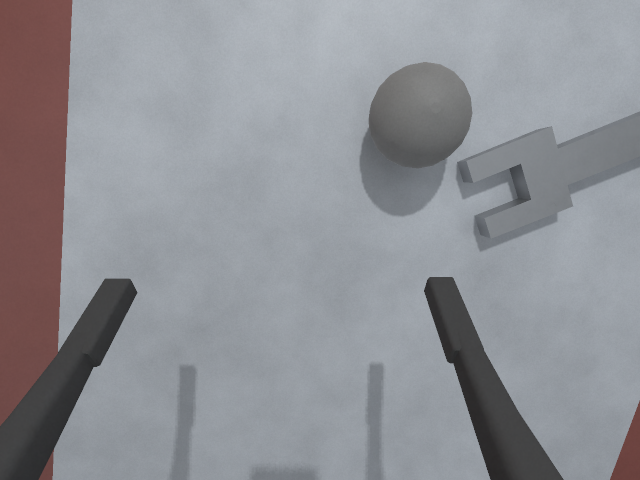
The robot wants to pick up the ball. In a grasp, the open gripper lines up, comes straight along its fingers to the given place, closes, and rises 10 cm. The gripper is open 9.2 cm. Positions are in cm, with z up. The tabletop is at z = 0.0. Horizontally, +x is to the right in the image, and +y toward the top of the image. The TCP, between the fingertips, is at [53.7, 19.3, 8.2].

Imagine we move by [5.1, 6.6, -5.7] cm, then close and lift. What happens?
It's held firmly, and lifts cleanly.
